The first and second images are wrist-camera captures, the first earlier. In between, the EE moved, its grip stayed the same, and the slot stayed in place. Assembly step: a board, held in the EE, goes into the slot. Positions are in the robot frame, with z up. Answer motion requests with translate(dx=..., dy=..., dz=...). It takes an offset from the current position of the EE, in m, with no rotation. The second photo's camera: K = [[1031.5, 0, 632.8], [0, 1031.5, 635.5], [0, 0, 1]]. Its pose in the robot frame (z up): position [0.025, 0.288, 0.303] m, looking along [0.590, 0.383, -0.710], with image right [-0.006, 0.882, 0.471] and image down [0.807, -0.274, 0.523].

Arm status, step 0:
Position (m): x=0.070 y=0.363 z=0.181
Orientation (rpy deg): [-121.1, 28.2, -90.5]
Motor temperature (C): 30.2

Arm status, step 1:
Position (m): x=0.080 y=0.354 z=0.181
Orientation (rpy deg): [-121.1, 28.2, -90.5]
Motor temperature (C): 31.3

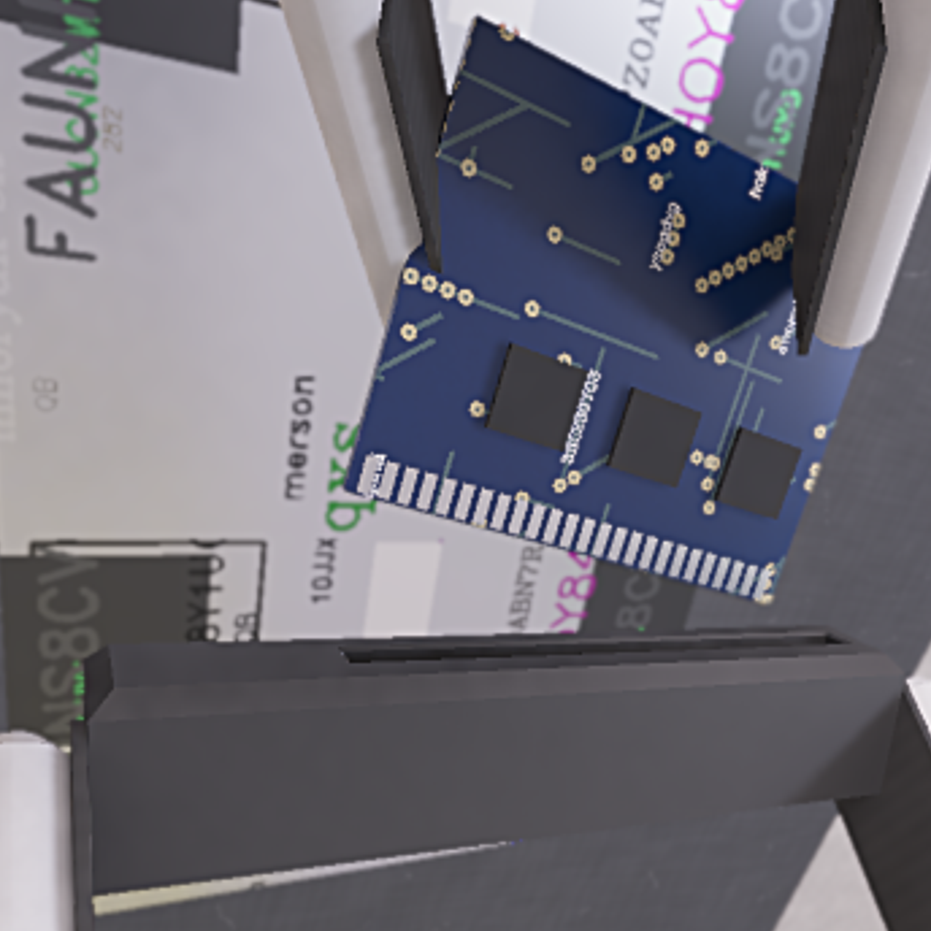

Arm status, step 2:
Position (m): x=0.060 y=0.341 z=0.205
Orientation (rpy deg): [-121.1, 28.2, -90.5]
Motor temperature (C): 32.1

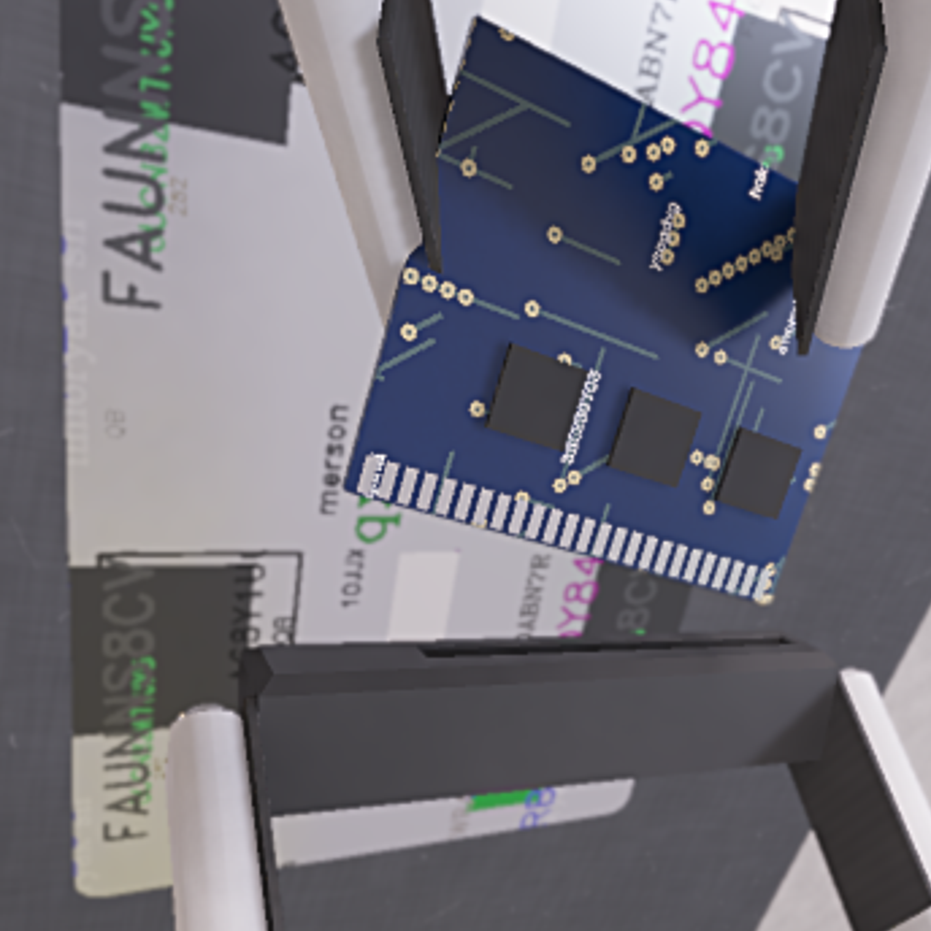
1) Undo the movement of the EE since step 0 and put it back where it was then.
translate(dx=0.010, dy=0.022, dz=-0.024)

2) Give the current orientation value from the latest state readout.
[-121.1, 28.2, -90.5]
